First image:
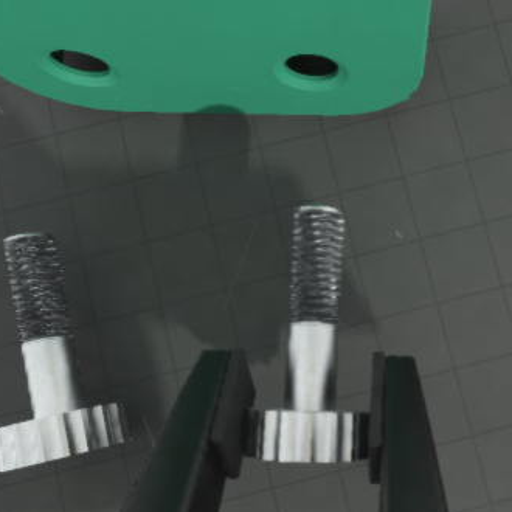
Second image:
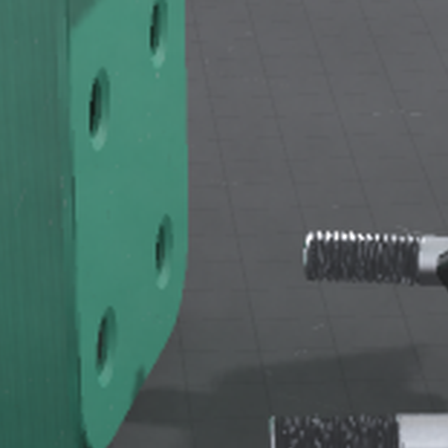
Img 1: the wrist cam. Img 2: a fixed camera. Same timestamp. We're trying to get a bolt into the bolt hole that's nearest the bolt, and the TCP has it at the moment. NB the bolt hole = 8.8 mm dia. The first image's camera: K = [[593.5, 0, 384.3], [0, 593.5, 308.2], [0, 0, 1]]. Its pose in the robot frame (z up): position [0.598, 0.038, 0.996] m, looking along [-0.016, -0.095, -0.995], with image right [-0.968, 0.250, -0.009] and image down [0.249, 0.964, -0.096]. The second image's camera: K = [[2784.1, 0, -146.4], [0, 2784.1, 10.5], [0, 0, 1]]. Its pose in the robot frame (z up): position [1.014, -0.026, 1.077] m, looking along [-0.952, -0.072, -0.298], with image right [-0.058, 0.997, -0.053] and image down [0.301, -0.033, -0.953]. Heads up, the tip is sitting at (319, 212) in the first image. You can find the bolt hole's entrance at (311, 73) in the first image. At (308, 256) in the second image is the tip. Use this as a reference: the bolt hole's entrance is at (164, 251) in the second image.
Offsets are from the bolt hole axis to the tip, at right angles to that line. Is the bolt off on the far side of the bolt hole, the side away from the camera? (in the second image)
Yes
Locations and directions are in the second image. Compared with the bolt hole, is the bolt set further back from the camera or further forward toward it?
Further back
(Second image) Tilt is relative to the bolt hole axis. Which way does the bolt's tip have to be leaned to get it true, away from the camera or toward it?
Toward
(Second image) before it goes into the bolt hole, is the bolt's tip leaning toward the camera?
no
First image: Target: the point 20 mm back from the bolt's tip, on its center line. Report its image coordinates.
(313, 340)
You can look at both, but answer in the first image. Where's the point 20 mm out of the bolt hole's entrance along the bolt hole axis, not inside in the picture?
(306, 195)
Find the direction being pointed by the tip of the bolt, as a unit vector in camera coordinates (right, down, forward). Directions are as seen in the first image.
[0.03, -0.99, 0.14]
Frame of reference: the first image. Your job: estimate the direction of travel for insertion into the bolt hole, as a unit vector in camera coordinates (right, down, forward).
[0.02, -1.00, 0.10]
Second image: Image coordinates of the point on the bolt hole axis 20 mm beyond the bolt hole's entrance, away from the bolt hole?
(288, 261)
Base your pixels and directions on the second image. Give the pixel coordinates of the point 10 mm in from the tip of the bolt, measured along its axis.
(372, 258)
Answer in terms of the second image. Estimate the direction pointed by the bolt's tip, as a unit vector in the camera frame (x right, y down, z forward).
[-0.94, -0.01, 0.35]
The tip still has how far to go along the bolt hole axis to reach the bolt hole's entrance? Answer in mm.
22.7 mm
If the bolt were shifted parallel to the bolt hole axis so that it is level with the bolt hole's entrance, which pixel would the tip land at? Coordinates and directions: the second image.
(167, 245)
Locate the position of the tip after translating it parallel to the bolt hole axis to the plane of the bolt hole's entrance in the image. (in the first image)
(324, 73)
